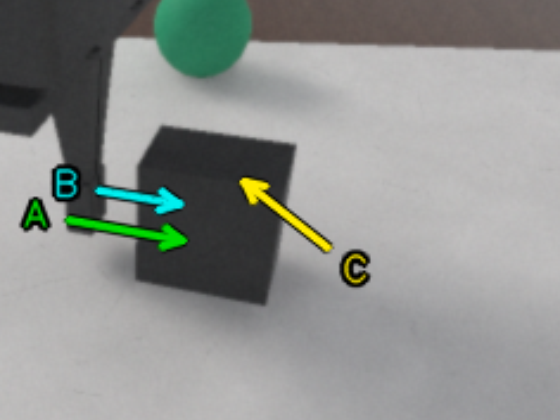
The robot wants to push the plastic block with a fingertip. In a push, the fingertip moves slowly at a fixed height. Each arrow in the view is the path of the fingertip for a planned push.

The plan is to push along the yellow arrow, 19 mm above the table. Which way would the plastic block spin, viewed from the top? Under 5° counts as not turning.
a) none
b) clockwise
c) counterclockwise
c
